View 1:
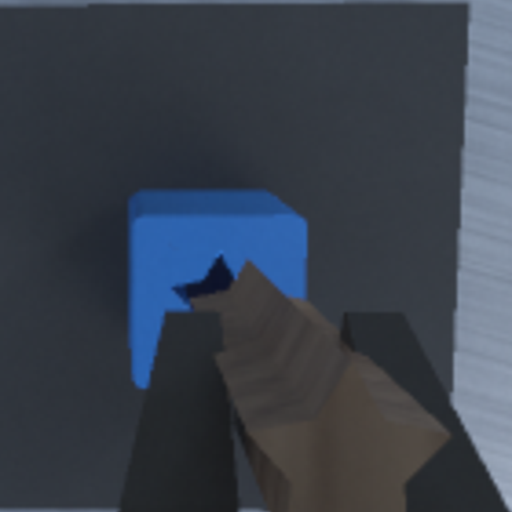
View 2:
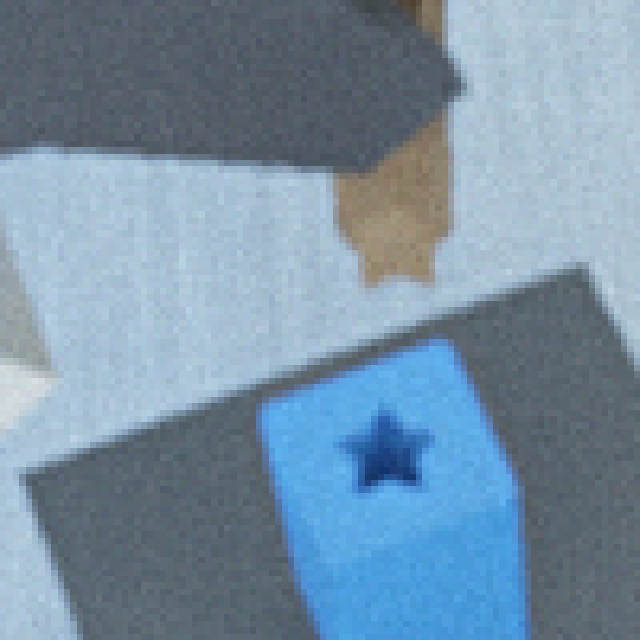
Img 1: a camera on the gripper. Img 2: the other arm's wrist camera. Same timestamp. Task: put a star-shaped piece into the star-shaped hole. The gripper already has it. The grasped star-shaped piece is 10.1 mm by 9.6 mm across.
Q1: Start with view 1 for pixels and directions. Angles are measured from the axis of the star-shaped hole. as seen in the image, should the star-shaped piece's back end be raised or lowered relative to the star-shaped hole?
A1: it should be lowered.
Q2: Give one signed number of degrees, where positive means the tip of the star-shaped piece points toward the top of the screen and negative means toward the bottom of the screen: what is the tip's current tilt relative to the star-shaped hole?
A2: -2
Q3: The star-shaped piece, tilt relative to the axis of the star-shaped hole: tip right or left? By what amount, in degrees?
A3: 0°
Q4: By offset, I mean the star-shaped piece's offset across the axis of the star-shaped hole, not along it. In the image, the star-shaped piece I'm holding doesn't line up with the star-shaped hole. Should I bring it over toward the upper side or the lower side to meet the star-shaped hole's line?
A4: lower
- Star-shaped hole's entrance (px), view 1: [218, 302]
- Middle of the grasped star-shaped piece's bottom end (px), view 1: [246, 317]
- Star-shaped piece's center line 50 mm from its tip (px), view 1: [321, 426]
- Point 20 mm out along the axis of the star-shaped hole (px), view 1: [233, 333]
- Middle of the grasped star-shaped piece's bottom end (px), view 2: [396, 248]
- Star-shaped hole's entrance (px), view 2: [387, 451]
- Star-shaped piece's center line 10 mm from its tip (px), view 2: [391, 177]
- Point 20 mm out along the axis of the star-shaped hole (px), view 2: [369, 337]
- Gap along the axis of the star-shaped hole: 3.2 cm
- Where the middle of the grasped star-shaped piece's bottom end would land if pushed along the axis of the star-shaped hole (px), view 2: [422, 440]
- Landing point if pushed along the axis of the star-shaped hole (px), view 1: [221, 271]
